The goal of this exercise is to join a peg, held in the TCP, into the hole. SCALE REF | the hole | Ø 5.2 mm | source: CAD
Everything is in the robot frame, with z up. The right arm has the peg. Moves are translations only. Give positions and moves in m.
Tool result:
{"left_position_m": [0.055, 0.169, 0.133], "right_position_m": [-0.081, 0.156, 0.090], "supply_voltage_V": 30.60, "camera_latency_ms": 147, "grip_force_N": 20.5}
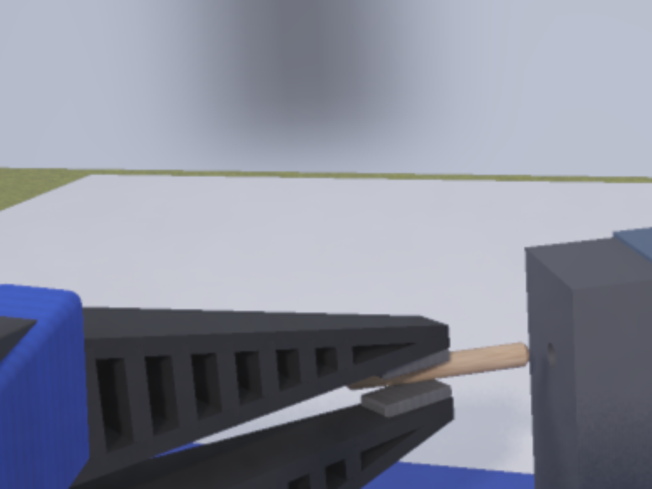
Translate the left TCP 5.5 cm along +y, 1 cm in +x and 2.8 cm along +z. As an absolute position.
[0.065, 0.224, 0.161]
